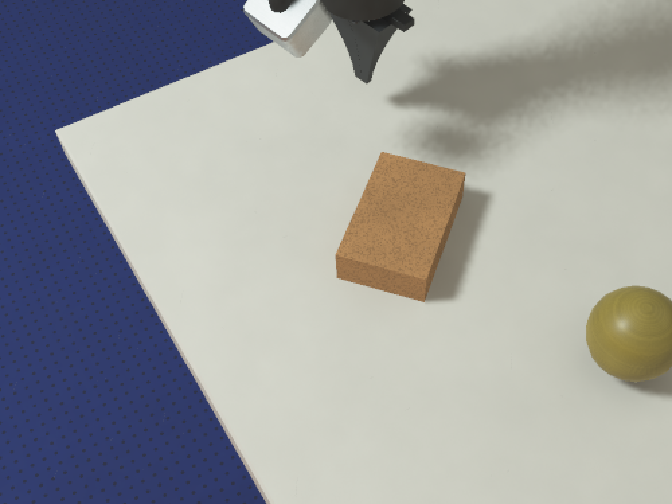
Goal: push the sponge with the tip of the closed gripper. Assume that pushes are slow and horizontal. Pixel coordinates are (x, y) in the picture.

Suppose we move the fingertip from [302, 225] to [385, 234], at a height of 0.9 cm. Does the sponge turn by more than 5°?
Yes.
